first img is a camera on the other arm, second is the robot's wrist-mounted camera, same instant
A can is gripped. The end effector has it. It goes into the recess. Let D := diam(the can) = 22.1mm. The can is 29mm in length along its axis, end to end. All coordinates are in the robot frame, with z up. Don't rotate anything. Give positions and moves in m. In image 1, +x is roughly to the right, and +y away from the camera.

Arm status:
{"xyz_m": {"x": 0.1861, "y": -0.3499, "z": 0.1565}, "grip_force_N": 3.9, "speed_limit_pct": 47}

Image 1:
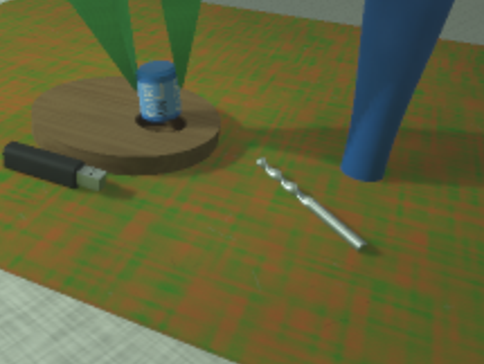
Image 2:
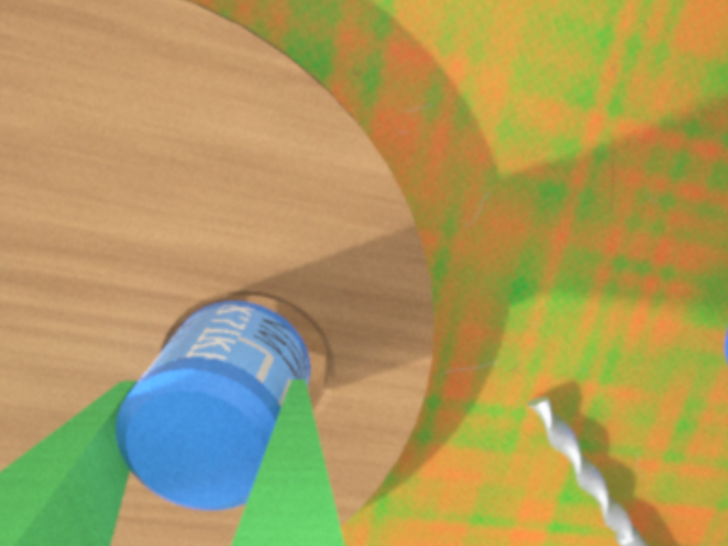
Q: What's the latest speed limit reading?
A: 47%
